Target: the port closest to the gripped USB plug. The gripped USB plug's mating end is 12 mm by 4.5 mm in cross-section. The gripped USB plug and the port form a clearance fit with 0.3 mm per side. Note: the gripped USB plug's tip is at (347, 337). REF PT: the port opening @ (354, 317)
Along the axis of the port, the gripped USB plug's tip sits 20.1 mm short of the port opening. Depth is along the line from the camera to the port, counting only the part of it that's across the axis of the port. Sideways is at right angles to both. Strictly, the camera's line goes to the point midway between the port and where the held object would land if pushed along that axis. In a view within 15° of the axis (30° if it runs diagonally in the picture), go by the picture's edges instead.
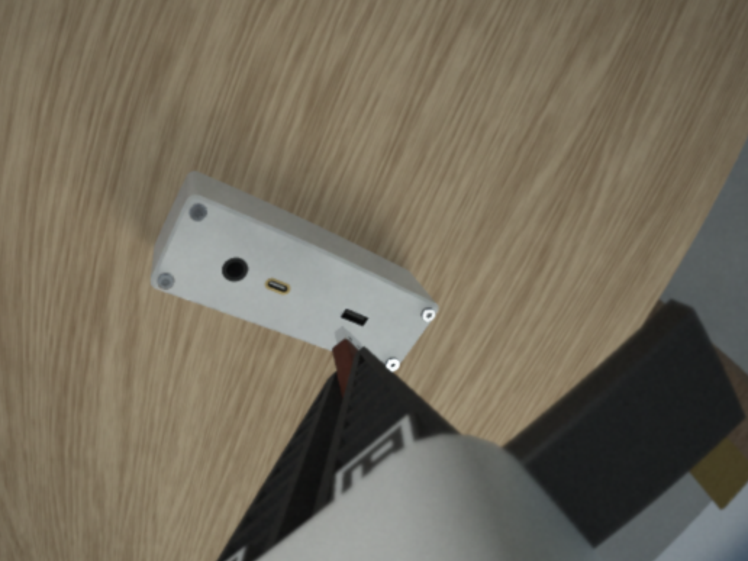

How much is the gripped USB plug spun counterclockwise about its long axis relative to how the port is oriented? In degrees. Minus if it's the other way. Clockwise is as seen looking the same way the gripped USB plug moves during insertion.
-19
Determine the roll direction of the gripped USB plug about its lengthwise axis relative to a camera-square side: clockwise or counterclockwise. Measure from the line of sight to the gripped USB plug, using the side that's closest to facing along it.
counterclockwise
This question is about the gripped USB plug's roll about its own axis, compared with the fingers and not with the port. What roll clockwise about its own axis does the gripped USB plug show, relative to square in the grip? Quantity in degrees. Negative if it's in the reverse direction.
3
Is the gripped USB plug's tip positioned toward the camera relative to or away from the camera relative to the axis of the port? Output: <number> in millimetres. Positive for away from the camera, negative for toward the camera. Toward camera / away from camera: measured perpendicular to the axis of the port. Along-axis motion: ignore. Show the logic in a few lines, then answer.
Leading end at (347, 337), port at (354, 317)
Gap along the axis ≈ 20.1 mm
Pushed straight in, it lands at (334, 311)
Its miss has a component of 14.6 px toward the camera
Scale that way ≈ 1.93 px/mm
Offset = 14.6 / 1.93 = 7.6 mm
=> -7.6
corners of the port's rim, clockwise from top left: (345, 307), (369, 317), (363, 326), (339, 317)
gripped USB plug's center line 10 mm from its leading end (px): (351, 353)
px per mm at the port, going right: 2.3
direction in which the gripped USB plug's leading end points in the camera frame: [-0.17, -0.63, 0.76]
